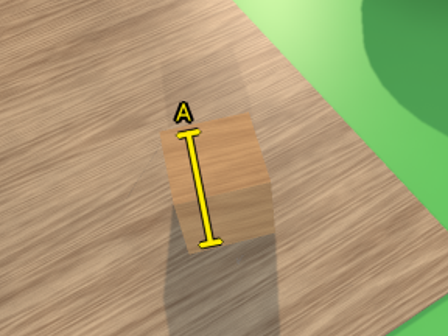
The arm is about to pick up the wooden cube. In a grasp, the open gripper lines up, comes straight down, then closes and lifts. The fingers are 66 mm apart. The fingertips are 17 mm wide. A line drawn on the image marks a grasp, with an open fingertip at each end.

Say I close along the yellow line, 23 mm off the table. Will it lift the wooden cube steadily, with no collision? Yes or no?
Yes
